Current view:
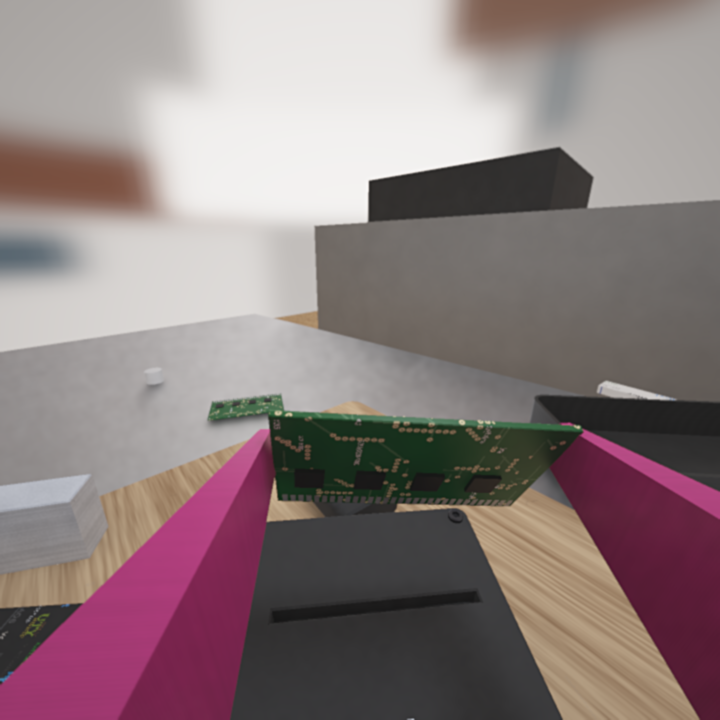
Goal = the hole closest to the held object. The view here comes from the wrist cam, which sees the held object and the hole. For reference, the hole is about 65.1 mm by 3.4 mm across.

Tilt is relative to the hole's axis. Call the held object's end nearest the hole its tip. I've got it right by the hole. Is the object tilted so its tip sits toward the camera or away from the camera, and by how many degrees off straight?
Tip away from the camera, 18°
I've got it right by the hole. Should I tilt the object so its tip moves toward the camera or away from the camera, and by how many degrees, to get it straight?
Tip toward the camera, 18°
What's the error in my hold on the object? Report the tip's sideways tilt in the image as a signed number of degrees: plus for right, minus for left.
-9°
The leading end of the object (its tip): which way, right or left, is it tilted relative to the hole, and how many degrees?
Left, 9°
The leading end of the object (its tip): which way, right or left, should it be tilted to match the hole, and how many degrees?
Right, 9°
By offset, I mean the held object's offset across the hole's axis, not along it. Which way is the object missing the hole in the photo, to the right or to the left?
It's missing it to the right.
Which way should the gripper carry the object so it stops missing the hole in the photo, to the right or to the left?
It should carry it to the left.
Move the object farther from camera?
No
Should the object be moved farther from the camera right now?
No
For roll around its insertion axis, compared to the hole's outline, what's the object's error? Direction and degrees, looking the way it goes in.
Clockwise 3°
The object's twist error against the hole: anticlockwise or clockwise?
The twist error is clockwise.
